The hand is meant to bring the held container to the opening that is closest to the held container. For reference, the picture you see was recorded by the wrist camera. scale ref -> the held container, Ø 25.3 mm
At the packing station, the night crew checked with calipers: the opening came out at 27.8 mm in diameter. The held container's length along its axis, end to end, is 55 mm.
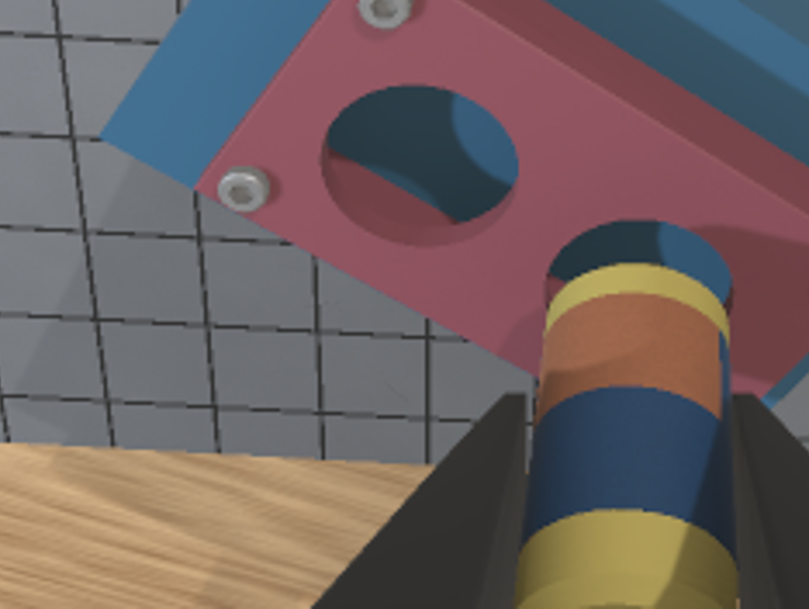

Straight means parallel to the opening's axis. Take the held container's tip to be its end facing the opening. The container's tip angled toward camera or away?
toward
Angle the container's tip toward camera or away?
away
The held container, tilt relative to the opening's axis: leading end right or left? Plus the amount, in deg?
1.8° right
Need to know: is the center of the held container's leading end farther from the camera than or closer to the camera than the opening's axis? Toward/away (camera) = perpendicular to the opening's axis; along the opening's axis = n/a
Closer
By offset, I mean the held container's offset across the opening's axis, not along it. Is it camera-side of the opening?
Yes.
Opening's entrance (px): [638, 294]
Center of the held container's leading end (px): [637, 314]
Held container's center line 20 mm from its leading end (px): [632, 453]
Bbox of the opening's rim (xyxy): [543, 218, 733, 366]
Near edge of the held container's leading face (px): [637, 262]
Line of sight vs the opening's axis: 44.7°
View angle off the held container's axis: 52.5°
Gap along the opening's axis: 0.62 cm
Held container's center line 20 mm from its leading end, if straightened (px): [637, 440]
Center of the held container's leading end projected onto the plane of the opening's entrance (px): [638, 281]
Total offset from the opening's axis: 0.26 cm
